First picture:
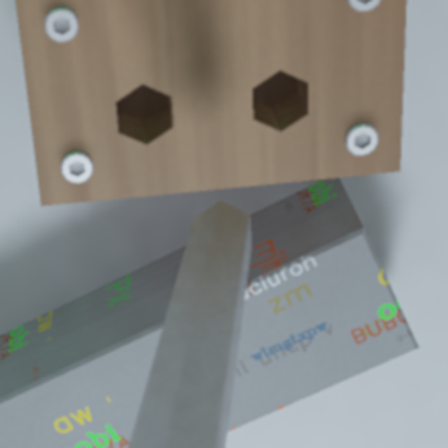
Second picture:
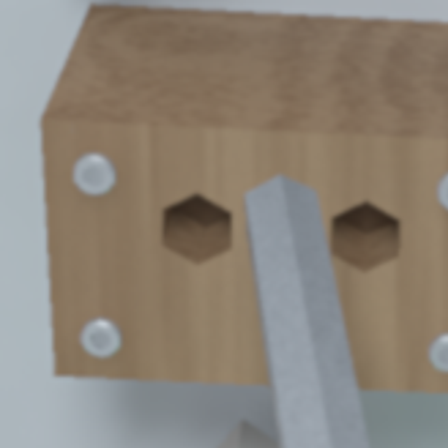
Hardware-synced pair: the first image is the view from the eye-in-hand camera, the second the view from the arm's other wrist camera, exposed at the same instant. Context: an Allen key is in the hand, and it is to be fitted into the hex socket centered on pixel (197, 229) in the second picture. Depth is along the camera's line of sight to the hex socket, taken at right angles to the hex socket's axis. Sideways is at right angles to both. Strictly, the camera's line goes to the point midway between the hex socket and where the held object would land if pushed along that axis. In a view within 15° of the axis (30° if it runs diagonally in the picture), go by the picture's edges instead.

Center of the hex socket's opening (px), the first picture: (280, 101)
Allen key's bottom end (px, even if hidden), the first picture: (223, 230)
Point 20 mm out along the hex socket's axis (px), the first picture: (306, 160)
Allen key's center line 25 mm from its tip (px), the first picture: (208, 299)
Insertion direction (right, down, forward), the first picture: [-0.02, -0.52, 0.85]
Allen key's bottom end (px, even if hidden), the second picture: (280, 206)
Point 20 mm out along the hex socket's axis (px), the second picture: (177, 315)
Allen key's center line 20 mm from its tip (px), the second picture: (302, 329)
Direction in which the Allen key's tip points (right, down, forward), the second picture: [-0.17, -0.65, 0.74]
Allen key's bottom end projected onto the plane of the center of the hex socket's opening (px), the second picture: (289, 144)
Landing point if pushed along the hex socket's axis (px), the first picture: (210, 180)
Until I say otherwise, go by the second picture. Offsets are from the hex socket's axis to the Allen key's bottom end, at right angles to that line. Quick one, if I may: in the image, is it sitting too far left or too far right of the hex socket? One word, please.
right
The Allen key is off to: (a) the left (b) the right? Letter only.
b
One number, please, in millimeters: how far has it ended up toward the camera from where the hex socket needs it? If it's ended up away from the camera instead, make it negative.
+11.7 mm
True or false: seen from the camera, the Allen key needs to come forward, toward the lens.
False
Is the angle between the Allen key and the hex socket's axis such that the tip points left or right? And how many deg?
Left, 11°
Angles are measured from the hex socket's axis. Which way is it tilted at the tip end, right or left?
left
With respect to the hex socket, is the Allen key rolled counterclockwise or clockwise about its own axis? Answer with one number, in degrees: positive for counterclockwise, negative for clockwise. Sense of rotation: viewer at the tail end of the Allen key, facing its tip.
1
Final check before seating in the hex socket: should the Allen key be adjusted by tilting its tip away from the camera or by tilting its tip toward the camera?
It should be adjusted by tilting its tip 7° away from the camera.
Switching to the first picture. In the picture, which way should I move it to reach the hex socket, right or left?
right
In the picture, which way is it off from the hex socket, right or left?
left
